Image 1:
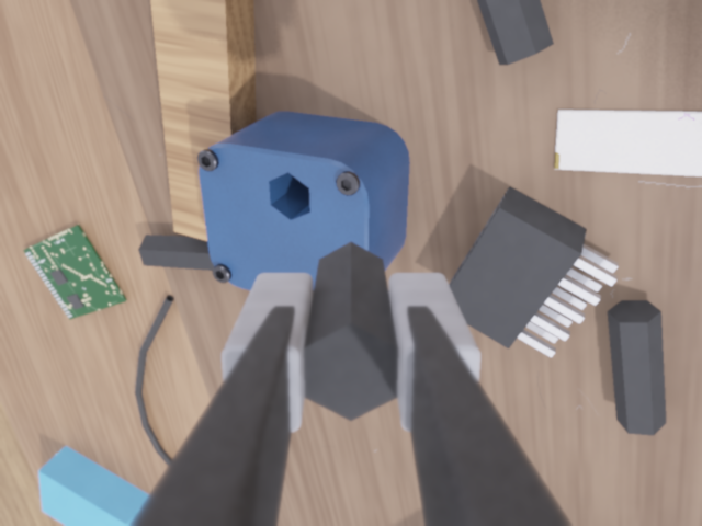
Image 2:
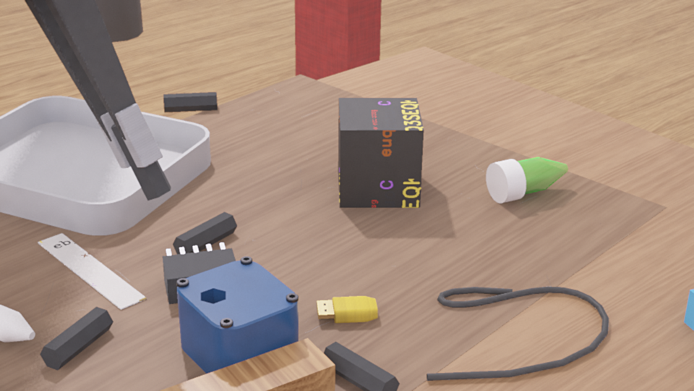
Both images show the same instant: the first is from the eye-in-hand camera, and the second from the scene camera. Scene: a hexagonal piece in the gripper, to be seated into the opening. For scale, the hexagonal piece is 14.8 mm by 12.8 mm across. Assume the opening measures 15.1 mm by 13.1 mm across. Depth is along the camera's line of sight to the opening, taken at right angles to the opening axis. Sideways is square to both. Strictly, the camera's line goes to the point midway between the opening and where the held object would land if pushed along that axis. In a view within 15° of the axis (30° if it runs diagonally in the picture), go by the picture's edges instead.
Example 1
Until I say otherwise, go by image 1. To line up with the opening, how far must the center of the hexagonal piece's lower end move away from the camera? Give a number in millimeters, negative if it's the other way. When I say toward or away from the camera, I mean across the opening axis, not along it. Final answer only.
31.2

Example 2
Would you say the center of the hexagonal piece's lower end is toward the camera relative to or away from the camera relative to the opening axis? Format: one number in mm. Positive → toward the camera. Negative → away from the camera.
31.2

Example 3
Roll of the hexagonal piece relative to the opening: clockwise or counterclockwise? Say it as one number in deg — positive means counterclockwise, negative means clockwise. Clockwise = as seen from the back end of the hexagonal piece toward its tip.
3

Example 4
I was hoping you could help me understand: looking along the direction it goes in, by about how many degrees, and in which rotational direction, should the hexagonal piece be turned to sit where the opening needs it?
3° clockwise

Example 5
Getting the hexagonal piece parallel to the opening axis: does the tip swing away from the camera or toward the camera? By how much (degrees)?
25° toward

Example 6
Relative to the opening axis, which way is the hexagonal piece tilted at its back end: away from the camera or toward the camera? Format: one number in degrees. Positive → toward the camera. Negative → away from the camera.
25

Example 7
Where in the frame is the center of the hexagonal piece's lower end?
(351, 276)

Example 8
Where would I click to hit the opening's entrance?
(289, 196)

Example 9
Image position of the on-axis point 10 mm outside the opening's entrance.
(272, 210)

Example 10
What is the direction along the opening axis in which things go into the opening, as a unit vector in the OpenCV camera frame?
[0.39, -0.46, 0.80]

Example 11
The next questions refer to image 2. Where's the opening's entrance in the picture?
(213, 295)

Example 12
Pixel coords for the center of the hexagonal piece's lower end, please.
(159, 194)

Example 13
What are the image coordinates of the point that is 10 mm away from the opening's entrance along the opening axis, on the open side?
(212, 279)

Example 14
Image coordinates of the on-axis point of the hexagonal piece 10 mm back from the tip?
(150, 176)

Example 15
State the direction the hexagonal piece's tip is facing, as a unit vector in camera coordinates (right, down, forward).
[0.40, 0.88, 0.27]

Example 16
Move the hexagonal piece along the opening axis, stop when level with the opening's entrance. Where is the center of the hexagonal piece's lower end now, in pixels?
(165, 268)

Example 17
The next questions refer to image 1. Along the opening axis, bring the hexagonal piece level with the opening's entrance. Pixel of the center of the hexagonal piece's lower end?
(418, 194)
